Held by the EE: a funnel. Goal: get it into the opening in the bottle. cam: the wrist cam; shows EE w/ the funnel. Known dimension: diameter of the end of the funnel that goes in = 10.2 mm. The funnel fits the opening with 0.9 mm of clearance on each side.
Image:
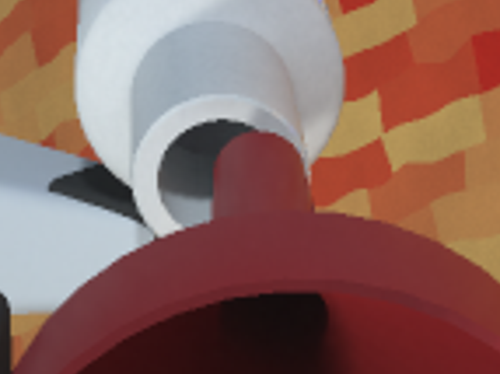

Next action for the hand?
Move the funnel 3 mm left and 2 mm away from the camera. Then slide it straight in.
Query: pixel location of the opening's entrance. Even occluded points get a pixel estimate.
(221, 179)
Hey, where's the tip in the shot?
(259, 173)
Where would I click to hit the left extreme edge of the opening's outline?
(157, 188)
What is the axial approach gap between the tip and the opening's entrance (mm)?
5 mm
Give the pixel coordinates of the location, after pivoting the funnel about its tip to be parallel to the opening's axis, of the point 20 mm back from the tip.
(274, 266)
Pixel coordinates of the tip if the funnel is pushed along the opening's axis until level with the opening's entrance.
(255, 151)
